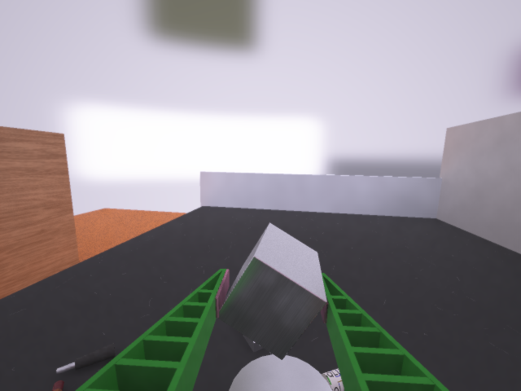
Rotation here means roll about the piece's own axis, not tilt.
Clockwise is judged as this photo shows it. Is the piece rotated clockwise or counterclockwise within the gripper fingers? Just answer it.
Clockwise
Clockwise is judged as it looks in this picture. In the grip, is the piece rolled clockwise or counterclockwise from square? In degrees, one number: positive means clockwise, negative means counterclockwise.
30
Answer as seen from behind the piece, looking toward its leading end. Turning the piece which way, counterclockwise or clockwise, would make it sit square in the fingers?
Counterclockwise
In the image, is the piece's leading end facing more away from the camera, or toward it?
Away
